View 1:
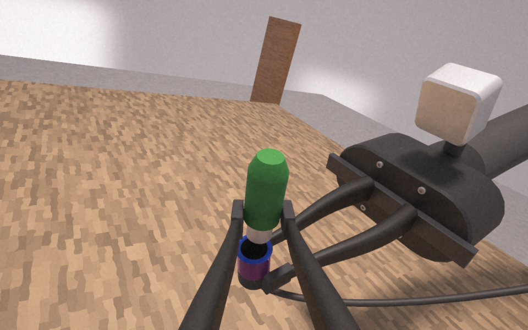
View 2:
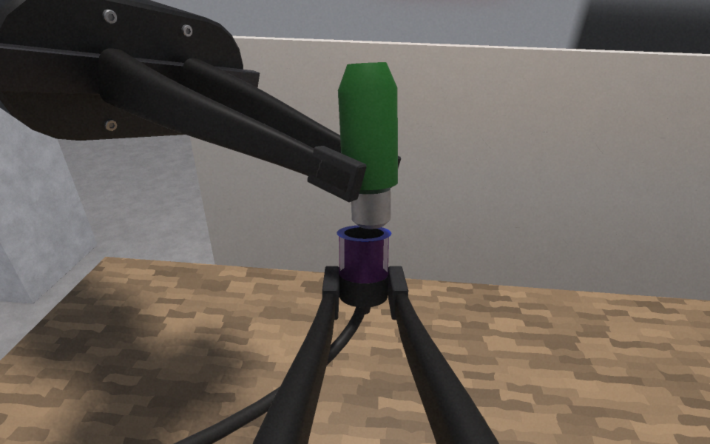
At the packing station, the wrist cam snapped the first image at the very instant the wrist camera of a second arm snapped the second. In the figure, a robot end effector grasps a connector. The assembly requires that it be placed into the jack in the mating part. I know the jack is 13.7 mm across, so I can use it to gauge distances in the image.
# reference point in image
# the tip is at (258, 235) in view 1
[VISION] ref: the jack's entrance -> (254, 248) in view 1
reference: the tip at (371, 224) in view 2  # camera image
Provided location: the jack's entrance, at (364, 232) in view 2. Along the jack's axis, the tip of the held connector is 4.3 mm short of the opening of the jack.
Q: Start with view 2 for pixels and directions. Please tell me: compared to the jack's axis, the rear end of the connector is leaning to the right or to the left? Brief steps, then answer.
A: Tip at (371, 224)
30 mm back along its center line: (368, 132)
If it were straight, that would be at (372, 131)
The difference has a component of 4.1 px to the left
At about 3.24 px/mm, that's 4.1 / 3.24 = 1.3 mm
Its rear end leans asin(1.3 / 30) = 2° that way, so its tip points to the right
Final answer: Left
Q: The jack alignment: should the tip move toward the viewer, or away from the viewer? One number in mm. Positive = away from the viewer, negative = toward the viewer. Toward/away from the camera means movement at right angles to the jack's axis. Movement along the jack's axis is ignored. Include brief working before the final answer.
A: View 2: tip at (371, 224), jack at (364, 232)
View 1: tip at (258, 235), jack at (254, 248)
Let g be the gap along the axis, d the offset away from view 2's camera, and s the offset to the right in view 2
s ≈ 2.5 mm
In view 2 it looks 2.9 mm out along the axis: 0.96 g + 0.3 d = 2.9
In view 1 it looks 2.1 mm across the axis (right is positive): -0.86 d - 0.51 s = 2.1
Solving: g = 4.2 mm, d = -3.9 mm
Final answer: 3.9
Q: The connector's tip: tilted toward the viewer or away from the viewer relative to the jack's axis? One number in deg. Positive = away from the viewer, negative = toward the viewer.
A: 4
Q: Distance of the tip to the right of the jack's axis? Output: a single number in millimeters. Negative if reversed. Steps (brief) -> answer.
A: Tip at (371, 224), jack at (364, 232)
Gap along the axis ≈ 4.3 mm
Pushed straight in, it lands at (371, 236)
Its miss has a component of 7.4 px to the right
Scale that way ≈ 2.95 px/mm
Offset = 7.4 / 2.95 = 2.5 mm
Final answer: 2.5
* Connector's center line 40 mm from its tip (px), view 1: (267, 174)
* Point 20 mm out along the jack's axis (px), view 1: (254, 220)
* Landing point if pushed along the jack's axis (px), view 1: (258, 241)
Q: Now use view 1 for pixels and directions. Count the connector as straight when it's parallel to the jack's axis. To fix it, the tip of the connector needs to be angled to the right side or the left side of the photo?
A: It needs to be angled to the right side.
